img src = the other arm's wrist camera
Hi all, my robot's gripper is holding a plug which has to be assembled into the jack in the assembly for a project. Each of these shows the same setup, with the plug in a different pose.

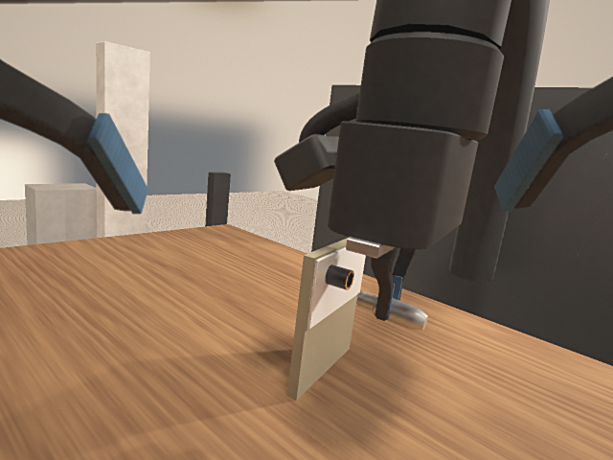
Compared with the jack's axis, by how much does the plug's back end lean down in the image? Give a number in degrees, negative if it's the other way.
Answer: +3.1
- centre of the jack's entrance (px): (349, 280)

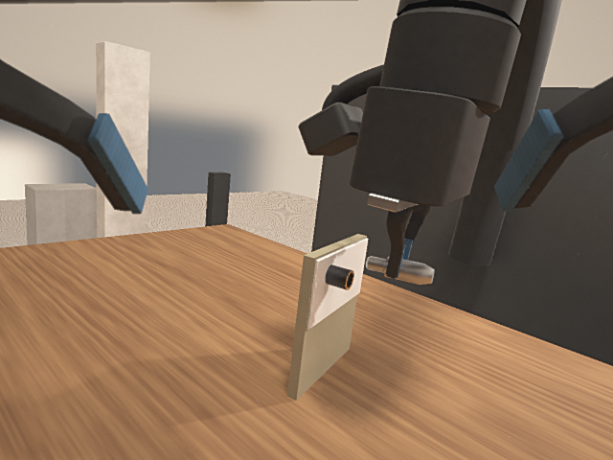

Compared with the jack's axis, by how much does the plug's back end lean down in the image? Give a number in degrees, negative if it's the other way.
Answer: -2.7

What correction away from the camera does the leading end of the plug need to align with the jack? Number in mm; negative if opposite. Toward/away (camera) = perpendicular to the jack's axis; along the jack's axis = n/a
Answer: -17.7
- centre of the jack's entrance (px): (349, 280)

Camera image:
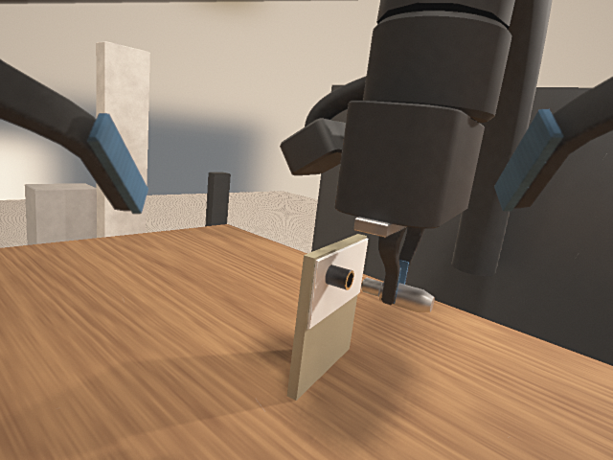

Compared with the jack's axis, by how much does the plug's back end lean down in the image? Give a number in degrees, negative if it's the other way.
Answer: 0.0

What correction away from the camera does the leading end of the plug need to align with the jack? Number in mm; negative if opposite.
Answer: 0.0
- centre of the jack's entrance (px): (349, 280)

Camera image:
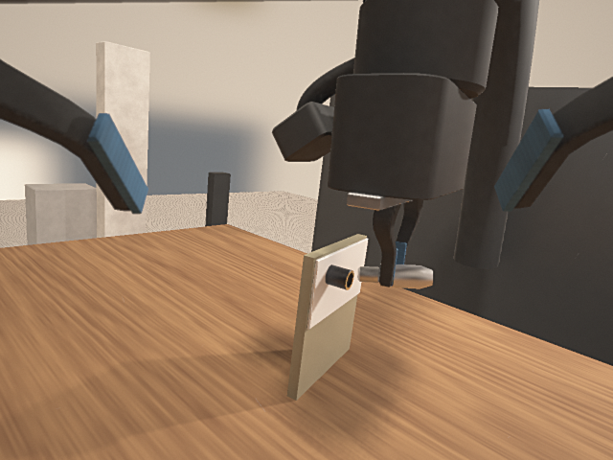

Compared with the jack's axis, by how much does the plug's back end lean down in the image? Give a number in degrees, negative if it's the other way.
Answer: -13.1

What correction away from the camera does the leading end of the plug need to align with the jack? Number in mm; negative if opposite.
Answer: +11.5
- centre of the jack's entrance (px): (349, 280)

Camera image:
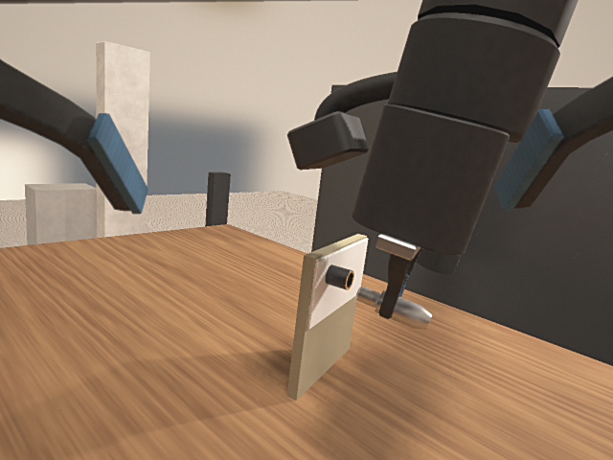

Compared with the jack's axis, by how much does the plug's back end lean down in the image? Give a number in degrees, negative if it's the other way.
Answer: +5.7

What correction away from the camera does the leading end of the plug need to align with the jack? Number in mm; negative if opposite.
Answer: +12.8
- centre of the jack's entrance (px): (349, 280)

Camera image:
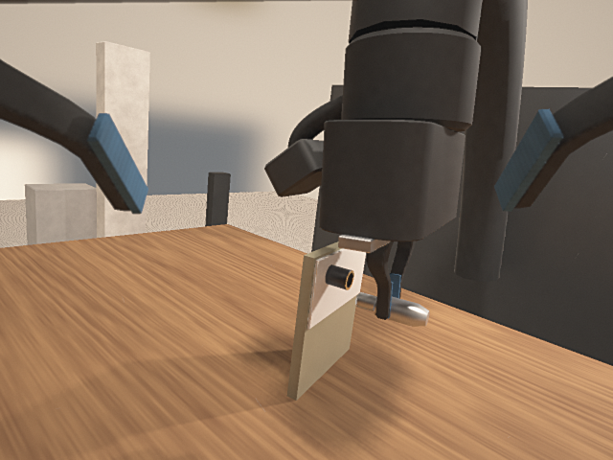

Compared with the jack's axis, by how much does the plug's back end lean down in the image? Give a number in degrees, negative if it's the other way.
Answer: -2.0

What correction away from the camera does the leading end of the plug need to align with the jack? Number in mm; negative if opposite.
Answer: +1.9
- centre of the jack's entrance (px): (349, 280)

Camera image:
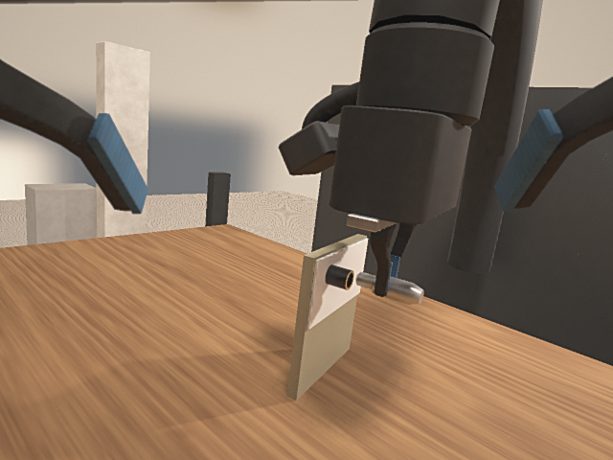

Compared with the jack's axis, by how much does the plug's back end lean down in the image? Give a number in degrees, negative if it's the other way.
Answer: +0.5

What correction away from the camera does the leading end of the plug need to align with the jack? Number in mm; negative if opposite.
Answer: -12.5
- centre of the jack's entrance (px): (349, 280)

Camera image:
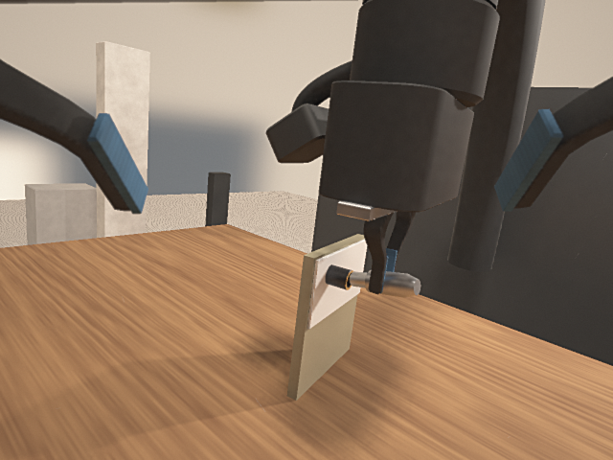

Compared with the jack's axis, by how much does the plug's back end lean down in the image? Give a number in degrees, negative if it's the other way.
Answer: -7.3

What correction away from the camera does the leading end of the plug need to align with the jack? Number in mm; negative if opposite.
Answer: +4.4
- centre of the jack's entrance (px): (349, 280)
